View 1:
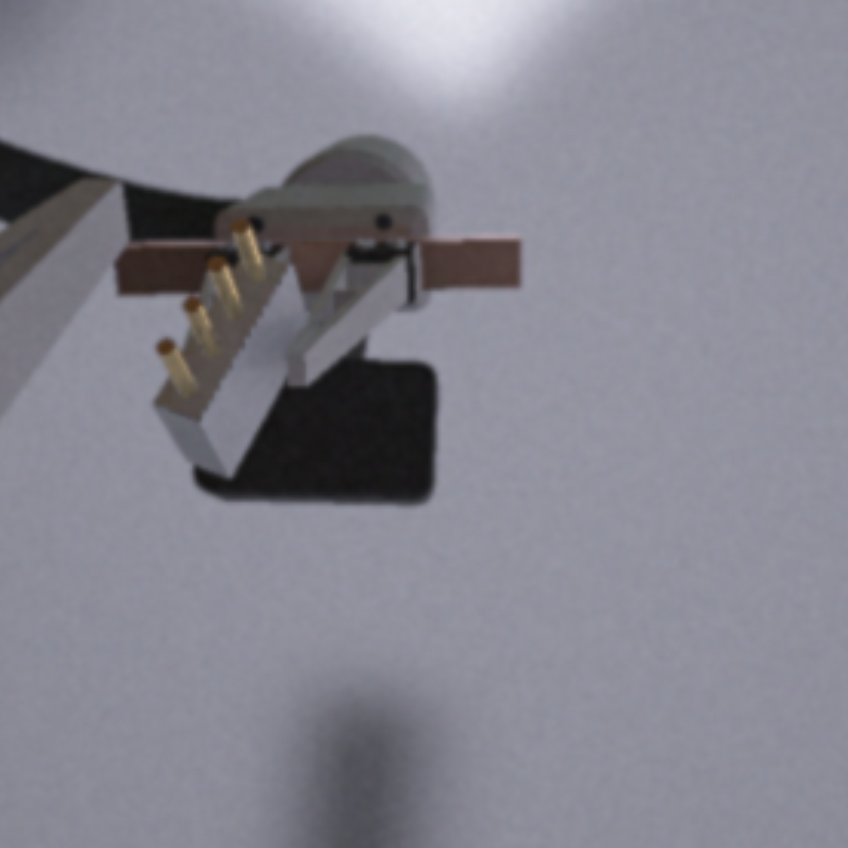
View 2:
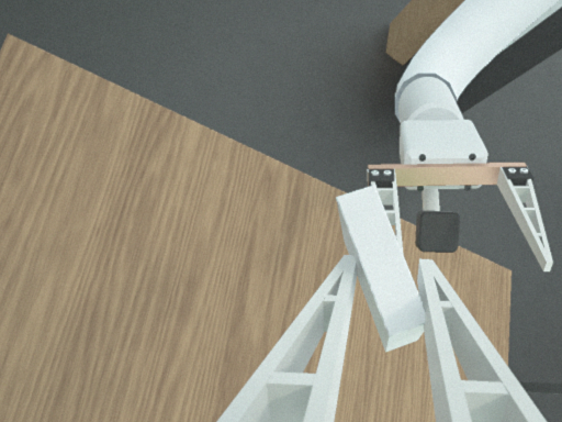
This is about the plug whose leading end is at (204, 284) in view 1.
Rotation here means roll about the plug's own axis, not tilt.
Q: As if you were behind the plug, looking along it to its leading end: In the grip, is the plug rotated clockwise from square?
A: no

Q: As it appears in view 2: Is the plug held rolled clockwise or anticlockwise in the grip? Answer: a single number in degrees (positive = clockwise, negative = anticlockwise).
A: -23

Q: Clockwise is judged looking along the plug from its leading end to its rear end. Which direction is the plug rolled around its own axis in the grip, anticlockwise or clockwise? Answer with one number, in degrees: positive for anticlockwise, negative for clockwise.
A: -23

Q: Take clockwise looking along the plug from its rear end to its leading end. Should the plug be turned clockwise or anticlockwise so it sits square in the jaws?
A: clockwise
